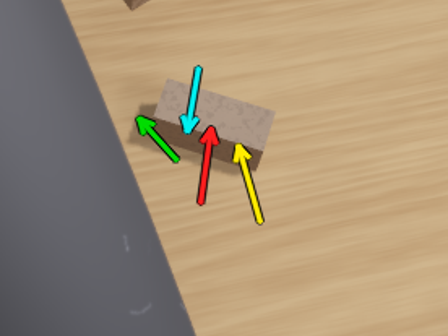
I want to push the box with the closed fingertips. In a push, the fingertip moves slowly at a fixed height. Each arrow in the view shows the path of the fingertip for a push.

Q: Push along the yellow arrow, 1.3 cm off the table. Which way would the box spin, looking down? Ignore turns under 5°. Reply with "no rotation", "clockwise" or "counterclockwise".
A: counterclockwise
